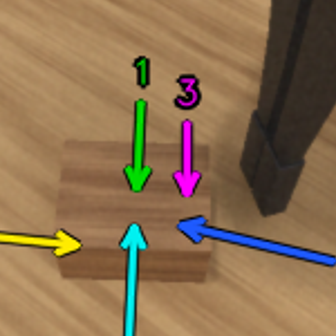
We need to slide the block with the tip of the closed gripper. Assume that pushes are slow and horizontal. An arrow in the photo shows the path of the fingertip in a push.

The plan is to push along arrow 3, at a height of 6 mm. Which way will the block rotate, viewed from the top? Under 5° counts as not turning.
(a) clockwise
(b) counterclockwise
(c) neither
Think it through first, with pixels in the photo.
The push goes from (187, 123) to (187, 192).
In the photo, it goes mostly down.
The center of mass is at (134, 212). Projected to the push's height, it's at (135, 220).
The push's line passes right of the center of mass.
Pushing down, right of the center of mass, turns it clockwise.
Answer: a
